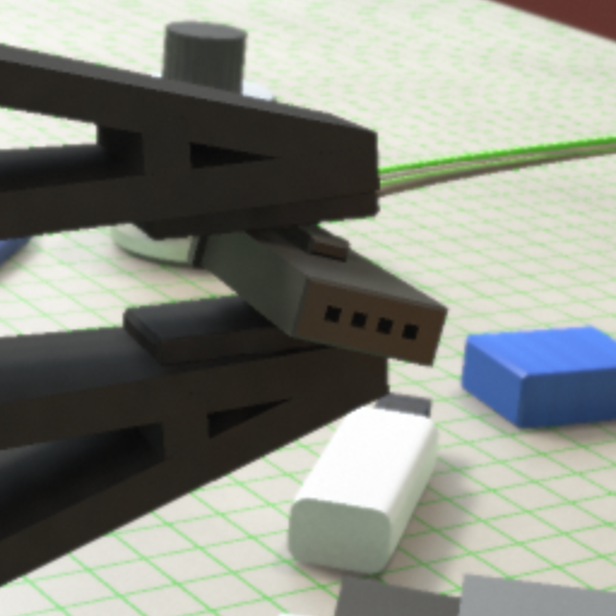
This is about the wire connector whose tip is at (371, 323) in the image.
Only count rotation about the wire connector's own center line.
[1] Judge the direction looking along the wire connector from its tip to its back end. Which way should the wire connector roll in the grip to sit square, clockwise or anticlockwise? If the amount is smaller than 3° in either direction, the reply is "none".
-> Anticlockwise
